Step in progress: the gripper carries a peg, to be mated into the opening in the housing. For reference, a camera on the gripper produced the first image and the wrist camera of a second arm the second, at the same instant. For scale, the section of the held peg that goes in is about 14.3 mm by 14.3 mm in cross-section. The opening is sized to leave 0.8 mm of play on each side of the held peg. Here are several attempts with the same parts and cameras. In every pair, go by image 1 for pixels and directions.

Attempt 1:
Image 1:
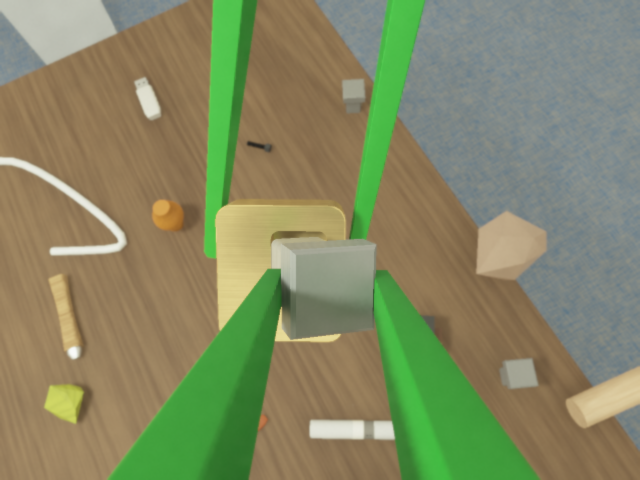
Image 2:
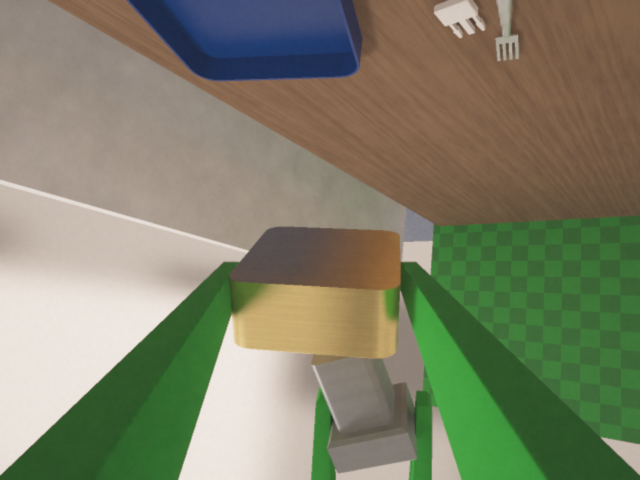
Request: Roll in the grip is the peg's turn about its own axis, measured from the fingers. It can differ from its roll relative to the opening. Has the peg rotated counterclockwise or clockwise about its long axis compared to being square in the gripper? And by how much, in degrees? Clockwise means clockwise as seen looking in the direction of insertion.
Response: 0.0°
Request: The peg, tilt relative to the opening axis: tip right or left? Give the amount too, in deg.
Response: 20.2° left
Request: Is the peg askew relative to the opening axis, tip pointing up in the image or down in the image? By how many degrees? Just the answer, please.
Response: 0.1° down
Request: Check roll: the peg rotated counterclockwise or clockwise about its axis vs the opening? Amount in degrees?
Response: 0.0°
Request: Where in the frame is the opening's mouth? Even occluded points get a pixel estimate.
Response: (298, 258)
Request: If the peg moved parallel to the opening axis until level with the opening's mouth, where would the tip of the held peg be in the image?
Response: (298, 258)

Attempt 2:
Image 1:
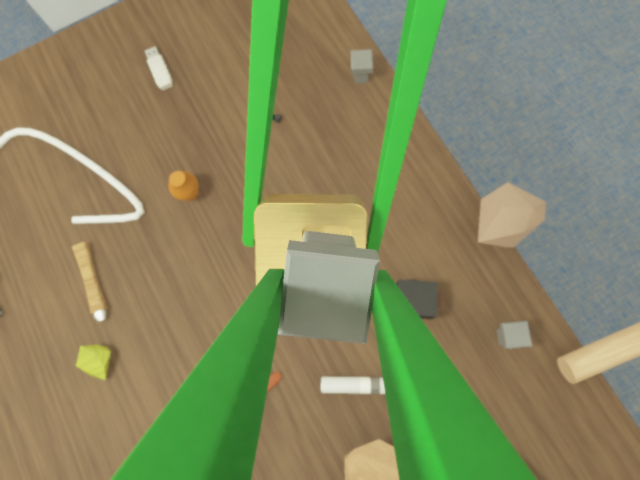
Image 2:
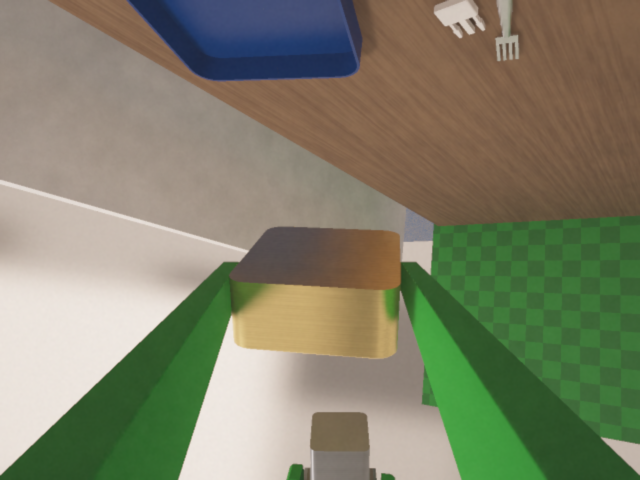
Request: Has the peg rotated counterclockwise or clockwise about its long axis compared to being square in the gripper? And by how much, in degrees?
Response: 6.5° clockwise
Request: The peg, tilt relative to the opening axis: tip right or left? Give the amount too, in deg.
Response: 0.8° left
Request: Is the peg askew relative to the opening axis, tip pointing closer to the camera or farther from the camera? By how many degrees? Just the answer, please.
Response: 0.0°
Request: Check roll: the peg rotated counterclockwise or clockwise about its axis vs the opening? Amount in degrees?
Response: 6.5° clockwise
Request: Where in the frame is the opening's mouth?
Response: (326, 249)
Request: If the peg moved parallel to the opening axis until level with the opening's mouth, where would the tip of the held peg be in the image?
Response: (326, 232)

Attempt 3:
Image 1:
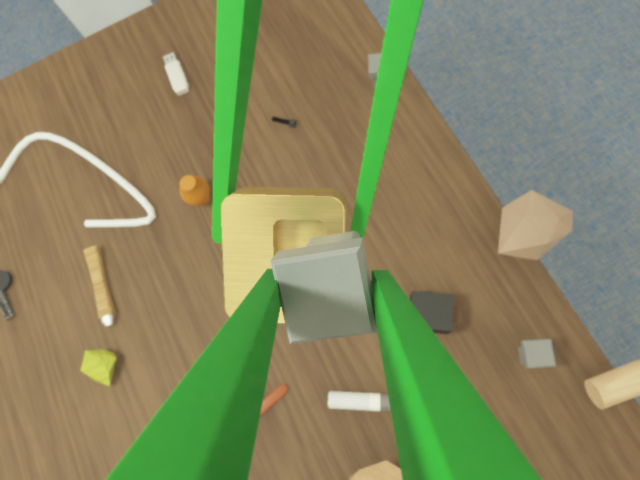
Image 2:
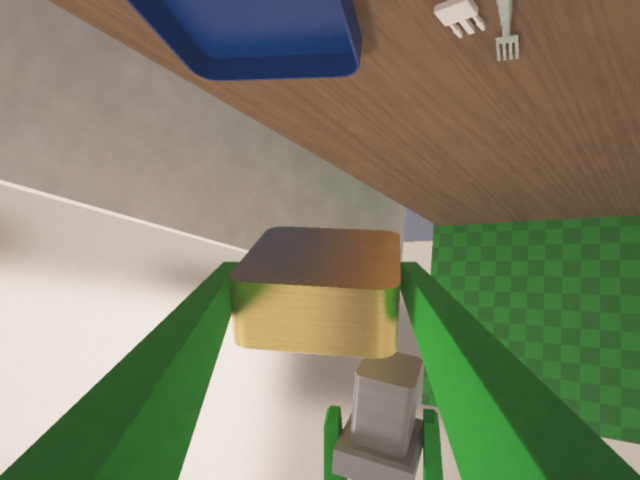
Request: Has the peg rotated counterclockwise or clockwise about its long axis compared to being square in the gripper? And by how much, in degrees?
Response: 12.0° counterclockwise
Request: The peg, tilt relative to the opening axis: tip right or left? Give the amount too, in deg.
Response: 3.0° right
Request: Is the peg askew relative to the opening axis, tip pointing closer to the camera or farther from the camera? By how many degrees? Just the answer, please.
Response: 1.5° closer
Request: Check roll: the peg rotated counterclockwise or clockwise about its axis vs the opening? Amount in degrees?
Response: 12.0° counterclockwise
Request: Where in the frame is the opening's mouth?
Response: (299, 246)
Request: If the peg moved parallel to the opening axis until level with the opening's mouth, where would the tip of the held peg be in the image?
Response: (339, 248)

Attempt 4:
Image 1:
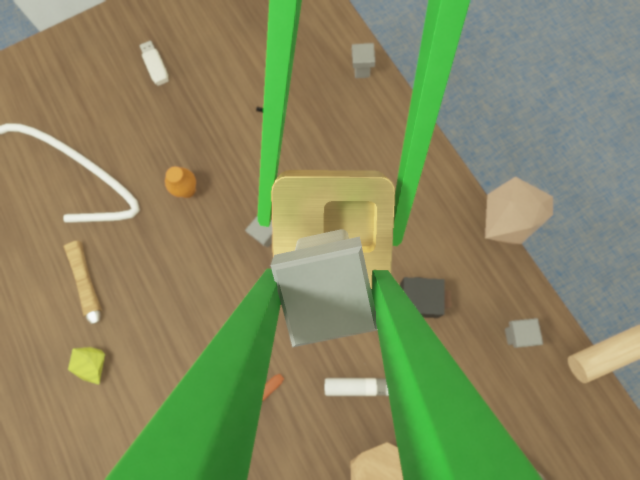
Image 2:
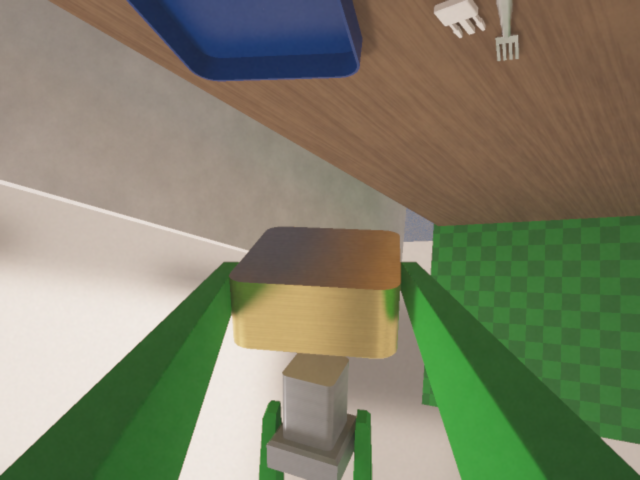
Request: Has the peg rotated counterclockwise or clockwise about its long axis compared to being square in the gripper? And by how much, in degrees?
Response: 13.2° counterclockwise
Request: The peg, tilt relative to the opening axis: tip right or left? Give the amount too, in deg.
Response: 1.1° right
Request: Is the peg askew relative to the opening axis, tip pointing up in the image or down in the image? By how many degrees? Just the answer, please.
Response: 0.9° up
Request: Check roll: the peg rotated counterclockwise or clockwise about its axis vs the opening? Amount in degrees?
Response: 13.2° counterclockwise
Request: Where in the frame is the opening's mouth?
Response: (350, 227)
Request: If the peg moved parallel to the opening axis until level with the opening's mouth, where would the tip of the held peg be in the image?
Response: (325, 243)
